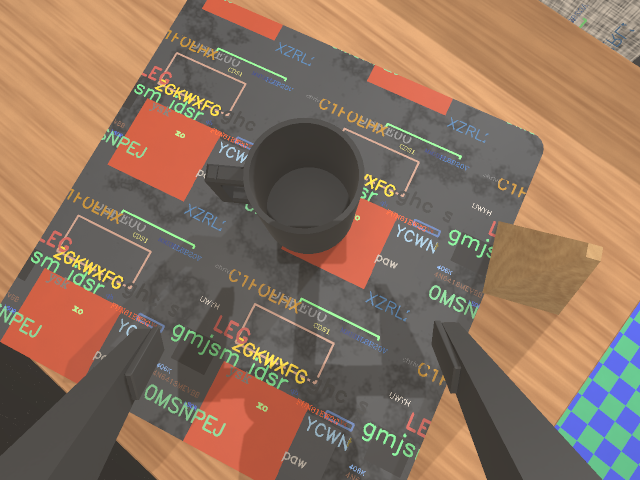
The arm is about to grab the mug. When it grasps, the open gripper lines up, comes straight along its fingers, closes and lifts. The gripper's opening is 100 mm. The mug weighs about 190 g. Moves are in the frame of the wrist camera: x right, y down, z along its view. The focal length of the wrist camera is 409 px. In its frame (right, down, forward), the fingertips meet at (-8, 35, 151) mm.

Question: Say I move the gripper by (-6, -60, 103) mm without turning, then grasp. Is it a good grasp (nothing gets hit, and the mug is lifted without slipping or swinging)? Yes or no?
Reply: Yes

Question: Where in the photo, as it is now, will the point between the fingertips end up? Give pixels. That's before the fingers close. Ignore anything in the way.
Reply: (296, 199)

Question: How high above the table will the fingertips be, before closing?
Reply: 76 mm

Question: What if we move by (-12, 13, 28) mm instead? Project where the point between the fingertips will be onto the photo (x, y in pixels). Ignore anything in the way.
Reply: (273, 349)

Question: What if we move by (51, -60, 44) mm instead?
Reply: (408, 187)
